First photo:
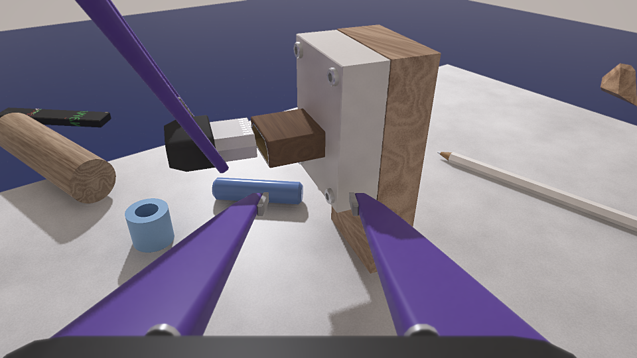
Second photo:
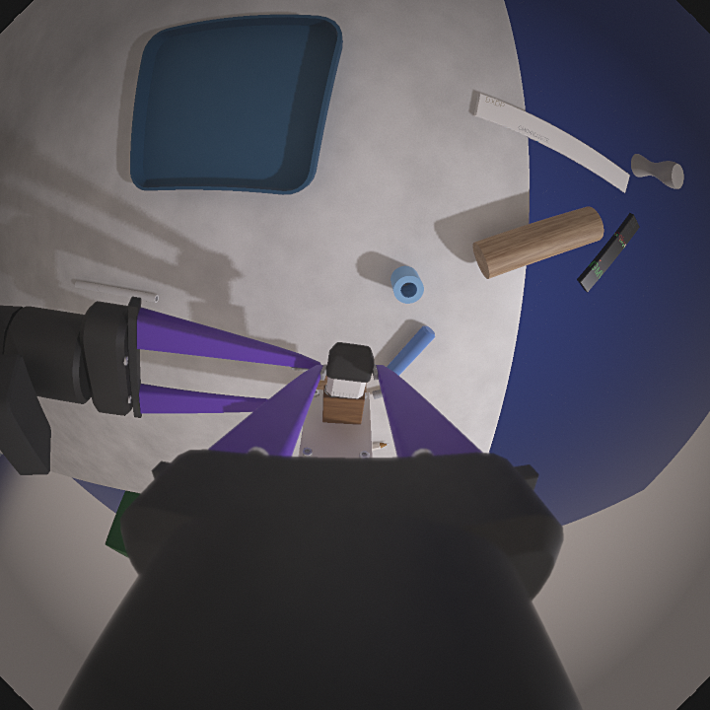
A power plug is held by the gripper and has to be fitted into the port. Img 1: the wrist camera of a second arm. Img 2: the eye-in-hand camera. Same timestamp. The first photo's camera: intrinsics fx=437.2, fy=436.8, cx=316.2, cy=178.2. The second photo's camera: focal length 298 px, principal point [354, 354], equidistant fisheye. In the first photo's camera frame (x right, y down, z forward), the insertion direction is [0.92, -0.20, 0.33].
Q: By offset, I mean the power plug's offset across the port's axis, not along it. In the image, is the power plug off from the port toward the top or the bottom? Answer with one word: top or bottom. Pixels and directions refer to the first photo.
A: top
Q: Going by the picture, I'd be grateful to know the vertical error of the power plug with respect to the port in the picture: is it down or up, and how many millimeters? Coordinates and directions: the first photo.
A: Up, 3.3 mm
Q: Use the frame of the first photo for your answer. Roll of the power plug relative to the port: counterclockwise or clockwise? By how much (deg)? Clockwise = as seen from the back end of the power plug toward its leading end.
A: 0°
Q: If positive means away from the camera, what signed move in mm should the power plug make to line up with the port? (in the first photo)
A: +1.5 mm
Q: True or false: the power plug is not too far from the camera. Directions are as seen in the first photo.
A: True
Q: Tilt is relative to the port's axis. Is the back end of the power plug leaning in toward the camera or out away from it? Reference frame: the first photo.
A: away
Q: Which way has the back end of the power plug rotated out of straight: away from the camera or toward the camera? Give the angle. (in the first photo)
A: Away from the camera, 4°
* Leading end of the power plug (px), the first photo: [251, 135]
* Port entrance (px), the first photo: [259, 141]
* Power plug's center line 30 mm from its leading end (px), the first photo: [177, 144]
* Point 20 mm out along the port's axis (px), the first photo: [212, 150]
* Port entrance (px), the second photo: [344, 392]
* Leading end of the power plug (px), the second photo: [344, 392]
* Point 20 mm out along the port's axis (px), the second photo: [346, 368]
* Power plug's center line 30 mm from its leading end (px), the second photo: [352, 355]
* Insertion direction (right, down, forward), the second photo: [-0.08, 0.79, 0.61]
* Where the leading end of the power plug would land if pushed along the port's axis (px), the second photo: [344, 396]
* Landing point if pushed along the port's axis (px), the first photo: [259, 133]
